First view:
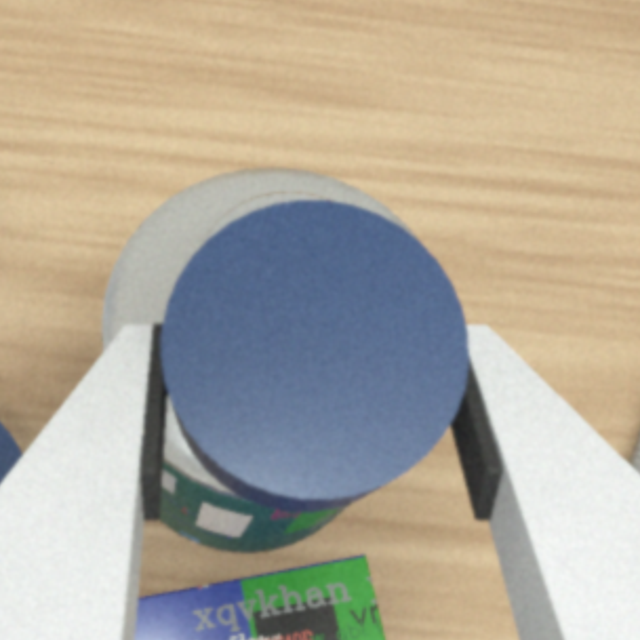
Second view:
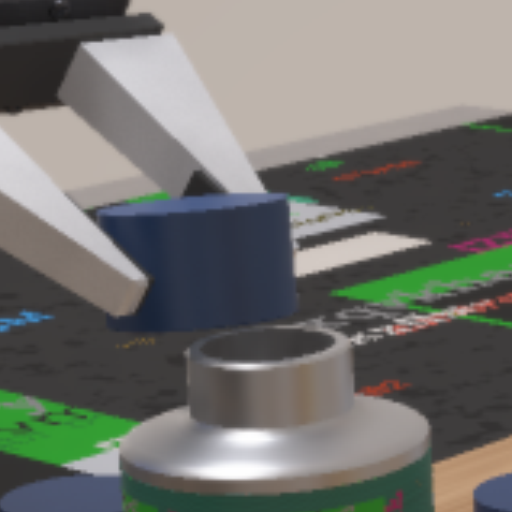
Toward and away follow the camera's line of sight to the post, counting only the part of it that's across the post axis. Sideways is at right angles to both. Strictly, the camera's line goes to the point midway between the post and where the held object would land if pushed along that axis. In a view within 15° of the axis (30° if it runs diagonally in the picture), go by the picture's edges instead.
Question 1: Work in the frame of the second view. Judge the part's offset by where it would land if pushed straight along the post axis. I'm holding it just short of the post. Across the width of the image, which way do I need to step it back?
To the right.
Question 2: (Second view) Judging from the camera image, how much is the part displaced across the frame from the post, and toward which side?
13 mm toward the left
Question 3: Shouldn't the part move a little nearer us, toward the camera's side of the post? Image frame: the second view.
Yes
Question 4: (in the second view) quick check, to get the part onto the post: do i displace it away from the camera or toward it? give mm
toward the camera, 12 mm
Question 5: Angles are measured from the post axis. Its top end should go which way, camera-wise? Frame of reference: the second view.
Toward the camera.
